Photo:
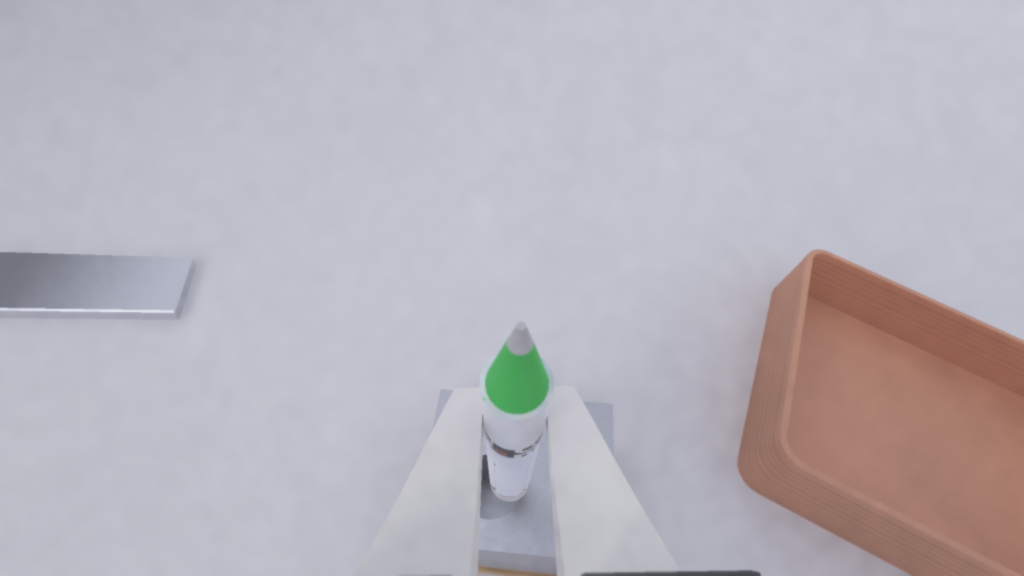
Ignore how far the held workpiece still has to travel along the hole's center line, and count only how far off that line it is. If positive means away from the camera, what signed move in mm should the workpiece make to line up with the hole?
+1.6 mm
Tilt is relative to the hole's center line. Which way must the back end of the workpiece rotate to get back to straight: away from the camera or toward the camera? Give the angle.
Away from the camera, 8°
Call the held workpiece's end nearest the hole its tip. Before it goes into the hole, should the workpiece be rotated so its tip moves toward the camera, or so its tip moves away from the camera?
It should be rotated so its tip moves toward the camera.
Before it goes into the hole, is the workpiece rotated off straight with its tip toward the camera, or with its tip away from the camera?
It's rotated with its tip away from the camera.
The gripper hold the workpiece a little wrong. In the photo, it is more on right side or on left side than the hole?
Right side
